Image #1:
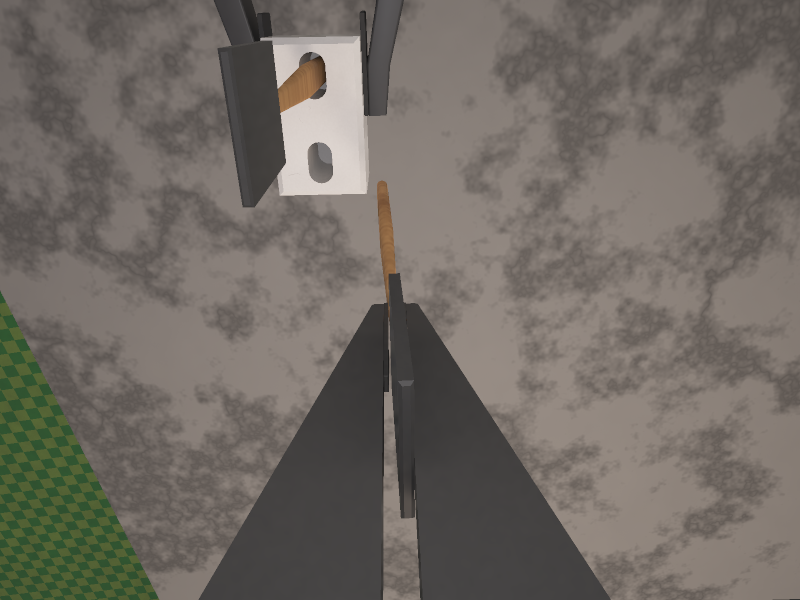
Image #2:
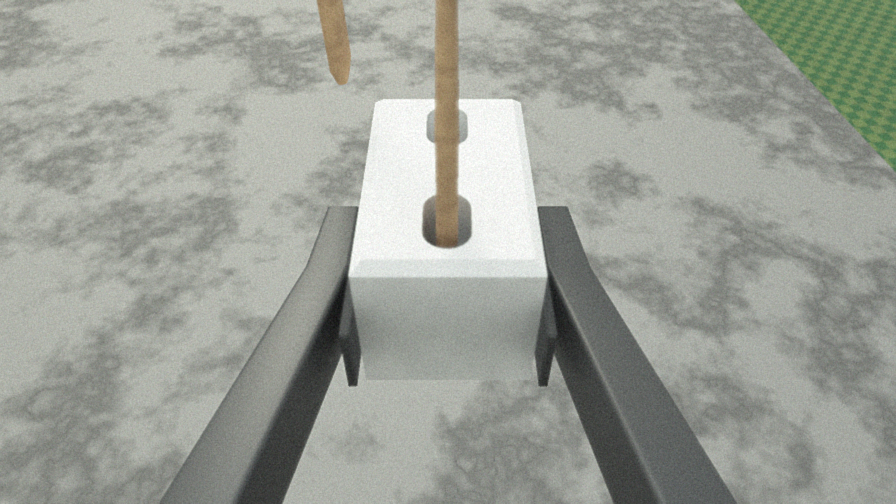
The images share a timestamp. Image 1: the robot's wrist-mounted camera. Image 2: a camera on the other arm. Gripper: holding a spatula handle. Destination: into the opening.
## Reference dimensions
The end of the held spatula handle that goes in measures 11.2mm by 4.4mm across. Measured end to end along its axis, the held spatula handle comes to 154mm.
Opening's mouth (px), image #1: (320, 163)
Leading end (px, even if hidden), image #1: (382, 191)
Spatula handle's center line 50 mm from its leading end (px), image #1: (386, 233)
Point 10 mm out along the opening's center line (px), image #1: (317, 169)
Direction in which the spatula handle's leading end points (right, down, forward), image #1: [-0.06, -0.46, 0.88]
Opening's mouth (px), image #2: (447, 125)
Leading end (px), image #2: (343, 77)
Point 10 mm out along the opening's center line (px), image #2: (447, 88)
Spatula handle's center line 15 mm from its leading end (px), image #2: (333, 18)
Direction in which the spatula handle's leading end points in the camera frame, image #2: [0.04, 0.70, 0.71]
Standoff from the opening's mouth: 0.7 cm
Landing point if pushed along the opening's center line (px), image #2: (346, 101)
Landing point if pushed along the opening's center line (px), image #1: (382, 186)

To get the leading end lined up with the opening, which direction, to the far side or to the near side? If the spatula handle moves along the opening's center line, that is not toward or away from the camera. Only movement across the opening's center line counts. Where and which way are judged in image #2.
Near side

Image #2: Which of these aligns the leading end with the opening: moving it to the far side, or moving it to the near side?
Near side

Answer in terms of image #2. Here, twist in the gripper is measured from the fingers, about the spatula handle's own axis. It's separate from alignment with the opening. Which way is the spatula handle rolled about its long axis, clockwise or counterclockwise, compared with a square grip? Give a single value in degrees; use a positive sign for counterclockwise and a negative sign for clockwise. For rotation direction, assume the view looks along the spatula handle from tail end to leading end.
0

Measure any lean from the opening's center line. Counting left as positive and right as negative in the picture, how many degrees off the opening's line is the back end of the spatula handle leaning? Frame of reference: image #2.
2°

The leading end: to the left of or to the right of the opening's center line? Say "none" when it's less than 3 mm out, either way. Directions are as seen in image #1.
Right

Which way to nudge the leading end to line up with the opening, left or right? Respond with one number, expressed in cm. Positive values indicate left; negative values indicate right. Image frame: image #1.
2.8
